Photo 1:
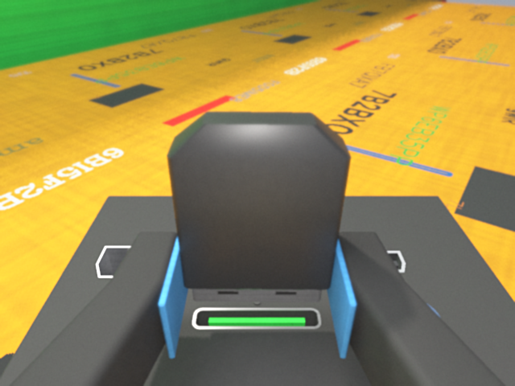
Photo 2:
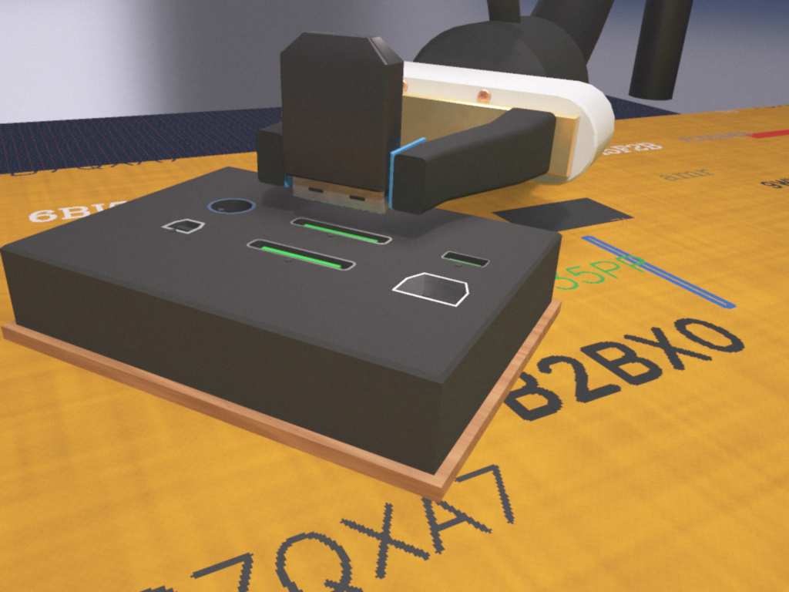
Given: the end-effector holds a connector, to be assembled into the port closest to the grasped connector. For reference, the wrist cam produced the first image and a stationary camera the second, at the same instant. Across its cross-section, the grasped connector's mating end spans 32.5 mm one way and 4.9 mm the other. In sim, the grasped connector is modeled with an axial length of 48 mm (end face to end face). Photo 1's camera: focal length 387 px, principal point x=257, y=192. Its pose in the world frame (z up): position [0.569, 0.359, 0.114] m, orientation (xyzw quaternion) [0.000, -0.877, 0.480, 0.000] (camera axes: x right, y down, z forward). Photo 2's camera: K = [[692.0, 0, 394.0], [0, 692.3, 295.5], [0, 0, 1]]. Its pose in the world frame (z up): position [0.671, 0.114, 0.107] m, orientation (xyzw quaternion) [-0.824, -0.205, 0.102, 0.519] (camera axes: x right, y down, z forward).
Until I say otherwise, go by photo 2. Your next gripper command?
It's lined up and straight, so guide it straight in.
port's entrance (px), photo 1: x=256, y=318
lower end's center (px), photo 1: x=256, y=295
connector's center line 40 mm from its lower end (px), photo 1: x=258, y=157
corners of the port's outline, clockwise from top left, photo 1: x=197, y=310, x=316, y=310, x=319, y=326, x=194, y=326
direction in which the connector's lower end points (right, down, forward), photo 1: [-0.01, 0.84, 0.54]
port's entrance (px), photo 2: x=340, y=230
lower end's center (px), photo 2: x=340, y=203
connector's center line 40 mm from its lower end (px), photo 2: x=341, y=66
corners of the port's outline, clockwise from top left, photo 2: x=290, y=222, x=300, y=218, x=391, y=238, x=383, y=244
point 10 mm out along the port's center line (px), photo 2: x=340, y=199
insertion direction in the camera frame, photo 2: [-0.05, 0.90, 0.44]
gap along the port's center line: 9 mm
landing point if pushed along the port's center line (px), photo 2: x=340, y=230
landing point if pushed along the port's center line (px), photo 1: x=256, y=318
